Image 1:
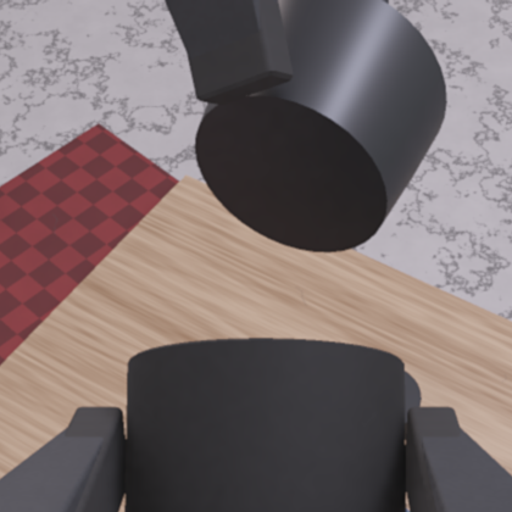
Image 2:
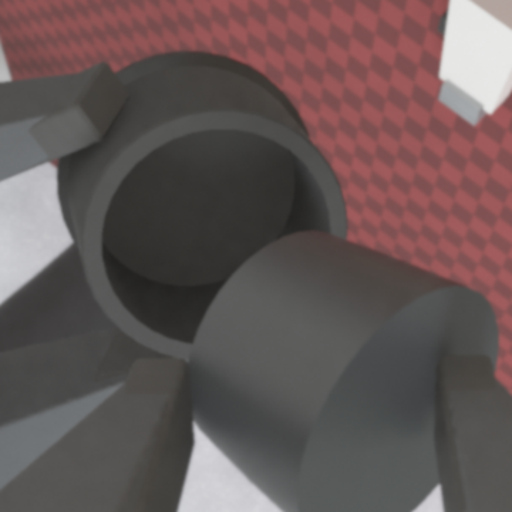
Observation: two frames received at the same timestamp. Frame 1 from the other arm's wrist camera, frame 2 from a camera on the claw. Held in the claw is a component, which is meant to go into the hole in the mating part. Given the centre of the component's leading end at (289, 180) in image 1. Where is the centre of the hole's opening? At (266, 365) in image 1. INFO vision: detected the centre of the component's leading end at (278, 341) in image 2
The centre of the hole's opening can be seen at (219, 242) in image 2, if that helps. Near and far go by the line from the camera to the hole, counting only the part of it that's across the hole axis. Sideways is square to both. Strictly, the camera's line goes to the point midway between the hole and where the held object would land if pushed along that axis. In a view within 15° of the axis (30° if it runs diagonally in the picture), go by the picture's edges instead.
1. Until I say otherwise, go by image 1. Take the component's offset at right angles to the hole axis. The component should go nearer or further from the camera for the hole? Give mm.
Nearer, 1 mm.
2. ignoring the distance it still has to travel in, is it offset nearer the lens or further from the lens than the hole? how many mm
further from the lens, 1 mm
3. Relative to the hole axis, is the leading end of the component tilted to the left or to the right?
Left
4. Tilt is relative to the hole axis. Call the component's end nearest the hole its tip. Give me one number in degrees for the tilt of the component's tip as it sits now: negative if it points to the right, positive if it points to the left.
+21°
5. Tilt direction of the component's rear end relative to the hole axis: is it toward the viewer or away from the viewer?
Away
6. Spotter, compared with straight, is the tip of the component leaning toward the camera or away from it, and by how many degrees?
Toward the camera, 22°
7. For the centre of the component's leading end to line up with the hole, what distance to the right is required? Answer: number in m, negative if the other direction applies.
-0.003
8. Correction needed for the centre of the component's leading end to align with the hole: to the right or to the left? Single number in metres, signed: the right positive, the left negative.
-0.003
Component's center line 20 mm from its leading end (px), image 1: (334, 92)
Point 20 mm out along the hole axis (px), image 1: (267, 232)
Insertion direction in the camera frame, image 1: [0.00, 1.00, -0.10]
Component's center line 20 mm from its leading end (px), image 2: (390, 413)
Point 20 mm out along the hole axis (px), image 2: (247, 299)
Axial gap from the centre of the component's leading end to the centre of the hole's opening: 0.028 m
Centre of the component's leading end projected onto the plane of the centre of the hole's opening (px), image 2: (234, 255)
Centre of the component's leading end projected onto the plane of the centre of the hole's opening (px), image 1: (289, 365)
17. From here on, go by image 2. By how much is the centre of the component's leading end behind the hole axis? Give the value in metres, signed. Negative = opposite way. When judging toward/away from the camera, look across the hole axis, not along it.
0.003
